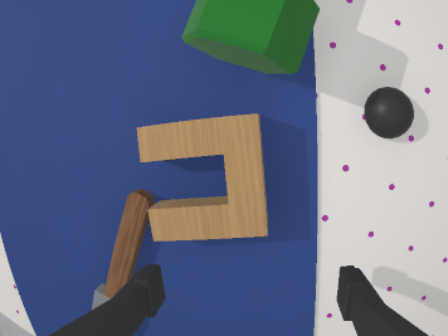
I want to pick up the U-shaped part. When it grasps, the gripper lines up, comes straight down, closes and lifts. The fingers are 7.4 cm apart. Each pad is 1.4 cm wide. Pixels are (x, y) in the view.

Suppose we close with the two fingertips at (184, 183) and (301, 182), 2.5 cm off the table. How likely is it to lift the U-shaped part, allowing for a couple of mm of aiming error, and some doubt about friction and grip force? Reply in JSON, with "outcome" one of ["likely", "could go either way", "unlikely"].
{"outcome": "could go either way"}
